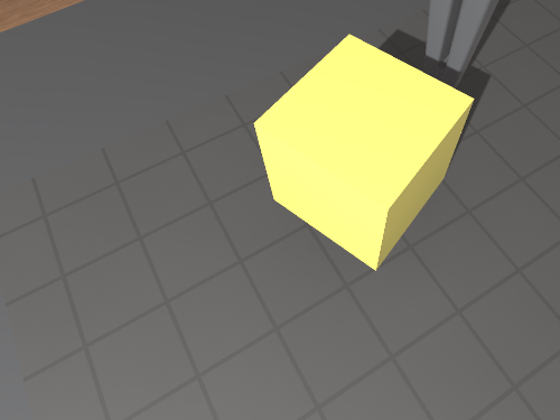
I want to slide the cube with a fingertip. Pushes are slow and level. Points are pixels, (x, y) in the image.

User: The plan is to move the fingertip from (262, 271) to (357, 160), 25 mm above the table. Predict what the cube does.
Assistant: It slides along with almost no turn.
